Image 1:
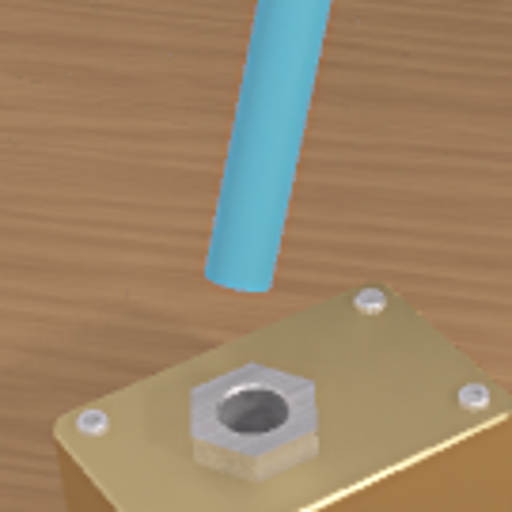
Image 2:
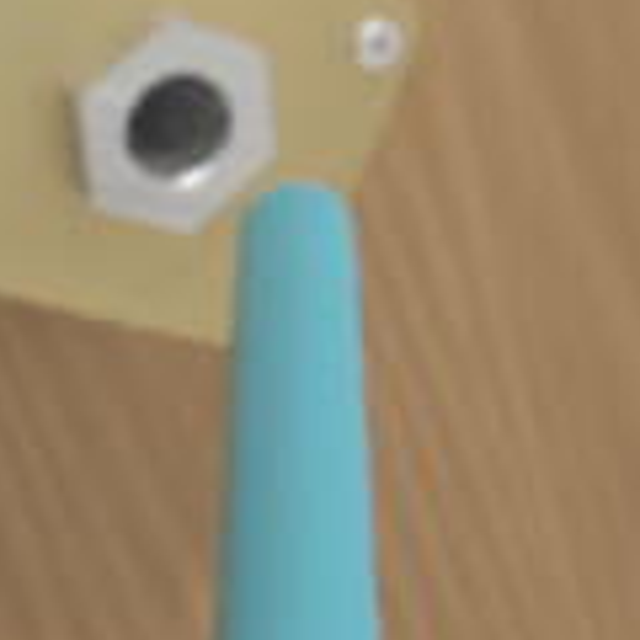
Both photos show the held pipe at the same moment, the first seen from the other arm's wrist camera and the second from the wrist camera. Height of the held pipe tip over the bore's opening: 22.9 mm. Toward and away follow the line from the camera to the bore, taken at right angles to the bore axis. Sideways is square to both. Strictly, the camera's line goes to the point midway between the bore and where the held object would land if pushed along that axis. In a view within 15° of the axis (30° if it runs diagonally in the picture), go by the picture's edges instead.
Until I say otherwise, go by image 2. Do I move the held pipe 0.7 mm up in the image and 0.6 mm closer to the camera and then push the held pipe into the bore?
Not yet. Swing the held pipe's rear end 18° up in the image and 20° farther from the camera, pivoting on its leading end. Then make that move, and push it straight in.
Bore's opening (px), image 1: (253, 408)
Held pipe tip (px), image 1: (237, 280)
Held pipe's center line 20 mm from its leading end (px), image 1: (266, 136)
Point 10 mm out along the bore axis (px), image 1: (248, 355)
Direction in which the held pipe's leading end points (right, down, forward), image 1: [-0.22, 0.89, 0.40]
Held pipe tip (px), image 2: (294, 235)
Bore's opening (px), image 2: (179, 129)
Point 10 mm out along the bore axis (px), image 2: (227, 169)
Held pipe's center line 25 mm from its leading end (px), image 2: (294, 379)
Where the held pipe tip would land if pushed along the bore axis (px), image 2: (178, 138)
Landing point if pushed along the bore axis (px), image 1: (248, 406)

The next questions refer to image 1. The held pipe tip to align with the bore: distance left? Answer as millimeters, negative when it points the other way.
-0.6

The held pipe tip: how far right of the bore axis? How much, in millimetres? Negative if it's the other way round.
-0.6
